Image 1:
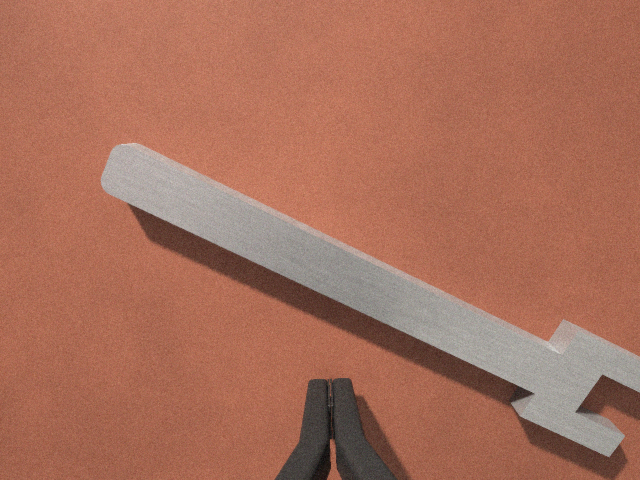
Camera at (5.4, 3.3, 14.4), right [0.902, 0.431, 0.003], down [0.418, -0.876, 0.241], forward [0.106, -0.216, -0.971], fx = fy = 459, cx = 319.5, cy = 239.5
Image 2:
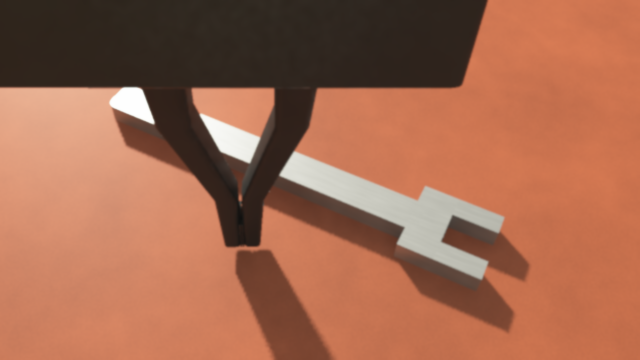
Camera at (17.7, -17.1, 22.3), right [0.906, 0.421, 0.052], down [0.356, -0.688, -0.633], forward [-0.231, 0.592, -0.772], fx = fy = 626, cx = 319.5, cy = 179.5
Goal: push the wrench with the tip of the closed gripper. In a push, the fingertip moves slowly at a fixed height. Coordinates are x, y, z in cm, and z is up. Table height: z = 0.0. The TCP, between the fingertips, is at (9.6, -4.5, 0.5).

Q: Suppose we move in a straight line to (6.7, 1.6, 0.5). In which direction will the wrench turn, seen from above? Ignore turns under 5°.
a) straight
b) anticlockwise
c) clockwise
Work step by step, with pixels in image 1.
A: The push goes from (330, 394) to (334, 196).
In image 1, it goes mostly up.
The center of mass is at (413, 306).
The push's line passes left of the center of mass.
Pushing up, left of the center of mass, turns it clockwise.
Answer: c

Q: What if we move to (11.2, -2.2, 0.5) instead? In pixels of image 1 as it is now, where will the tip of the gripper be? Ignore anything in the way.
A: (404, 356)

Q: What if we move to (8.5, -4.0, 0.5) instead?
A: (308, 369)

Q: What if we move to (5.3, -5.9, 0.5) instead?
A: (197, 379)

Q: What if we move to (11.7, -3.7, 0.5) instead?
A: (398, 398)
